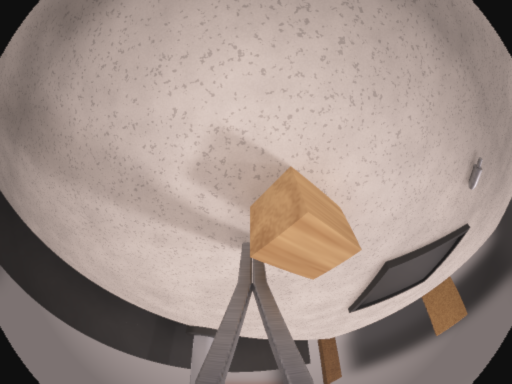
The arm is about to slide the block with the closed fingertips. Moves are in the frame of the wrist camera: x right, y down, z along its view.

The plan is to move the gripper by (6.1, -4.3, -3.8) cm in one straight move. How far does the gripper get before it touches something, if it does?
About 1.6 cm

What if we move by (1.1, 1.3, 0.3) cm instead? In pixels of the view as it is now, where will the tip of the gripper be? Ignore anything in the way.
(268, 264)

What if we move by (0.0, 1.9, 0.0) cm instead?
(252, 274)
